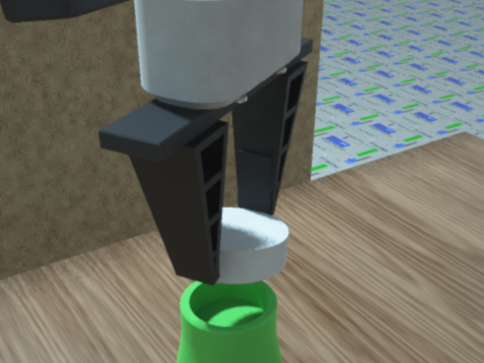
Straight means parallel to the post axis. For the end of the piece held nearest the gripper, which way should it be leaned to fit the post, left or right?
left

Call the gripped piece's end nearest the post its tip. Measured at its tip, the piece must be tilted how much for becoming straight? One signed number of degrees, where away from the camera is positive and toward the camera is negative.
+10°
